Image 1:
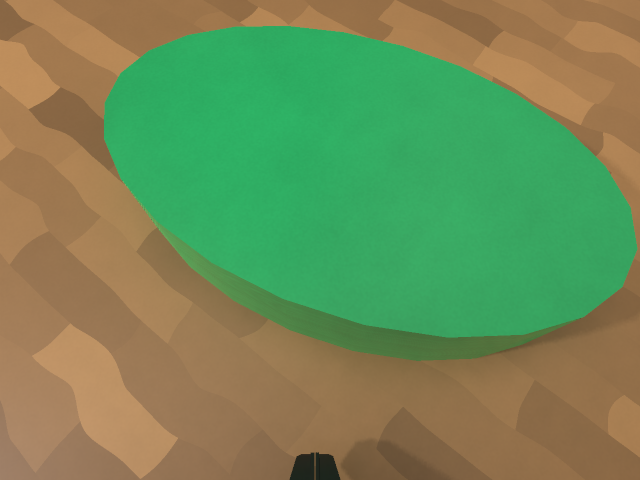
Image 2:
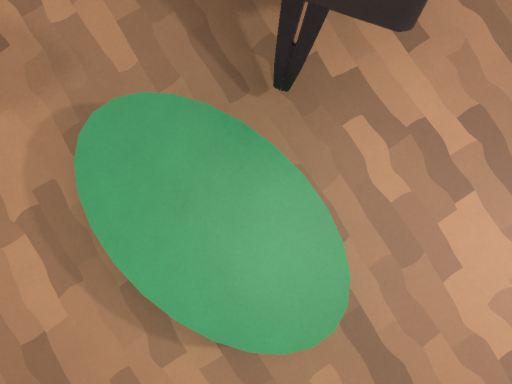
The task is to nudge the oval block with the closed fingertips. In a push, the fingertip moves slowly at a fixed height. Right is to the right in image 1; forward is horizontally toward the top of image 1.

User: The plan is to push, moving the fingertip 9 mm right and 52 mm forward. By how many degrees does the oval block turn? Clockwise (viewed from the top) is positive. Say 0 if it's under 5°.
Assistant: 0

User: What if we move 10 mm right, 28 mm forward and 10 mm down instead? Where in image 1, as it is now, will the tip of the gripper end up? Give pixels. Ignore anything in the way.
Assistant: (351, 347)
